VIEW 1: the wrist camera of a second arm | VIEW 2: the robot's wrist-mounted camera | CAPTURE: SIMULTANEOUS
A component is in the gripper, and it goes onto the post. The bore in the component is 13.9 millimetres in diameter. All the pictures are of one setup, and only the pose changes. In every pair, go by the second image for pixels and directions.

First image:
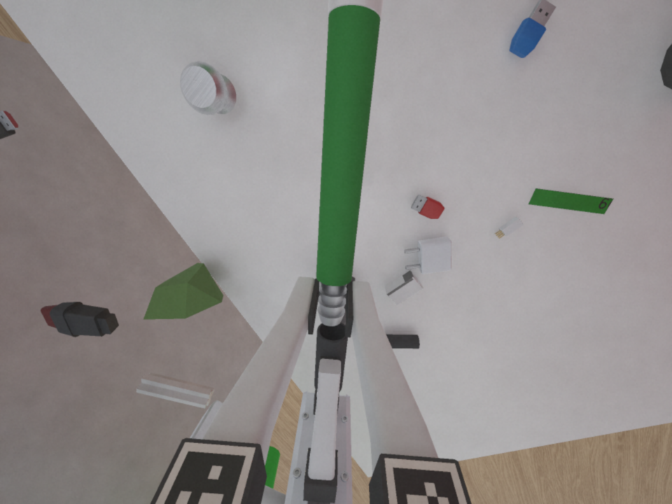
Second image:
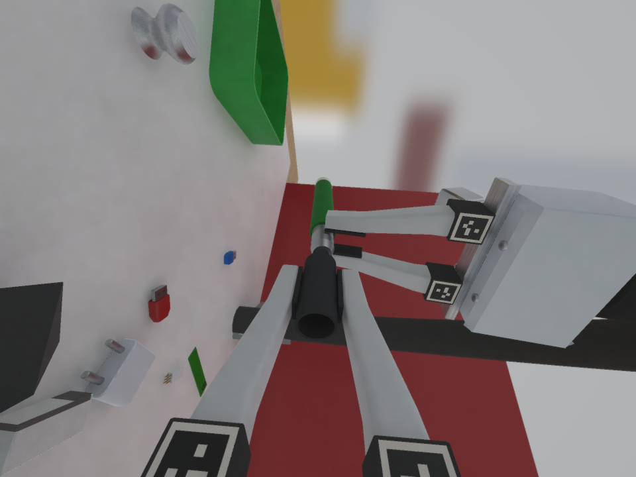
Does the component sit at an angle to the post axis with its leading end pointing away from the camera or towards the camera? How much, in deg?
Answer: 0.0°
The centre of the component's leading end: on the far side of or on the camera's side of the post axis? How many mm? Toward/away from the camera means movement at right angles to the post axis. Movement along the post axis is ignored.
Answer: far side, 2 mm

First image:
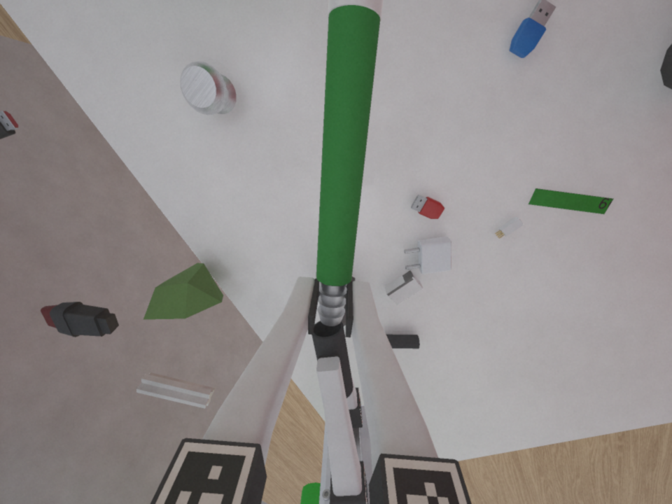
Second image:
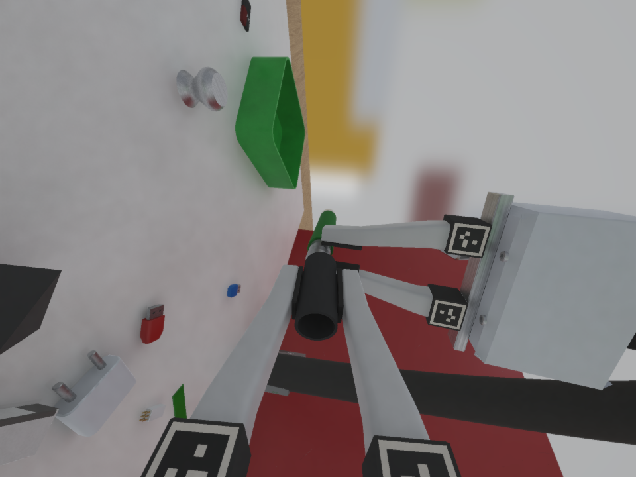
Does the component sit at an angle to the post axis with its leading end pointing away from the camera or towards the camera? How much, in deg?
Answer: towards, 12.2°
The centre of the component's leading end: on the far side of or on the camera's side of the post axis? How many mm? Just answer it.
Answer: camera's side, 2 mm

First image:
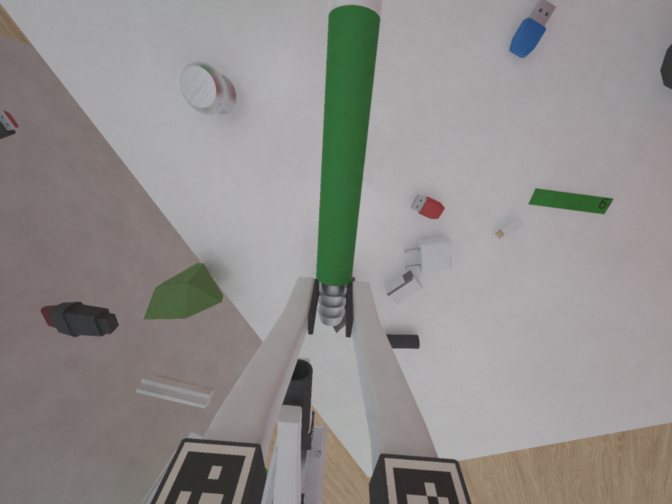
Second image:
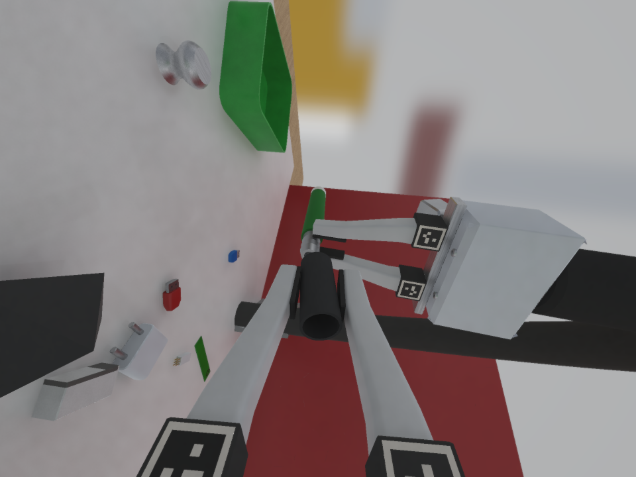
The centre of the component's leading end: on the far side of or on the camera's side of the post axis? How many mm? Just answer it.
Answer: camera's side, 16 mm
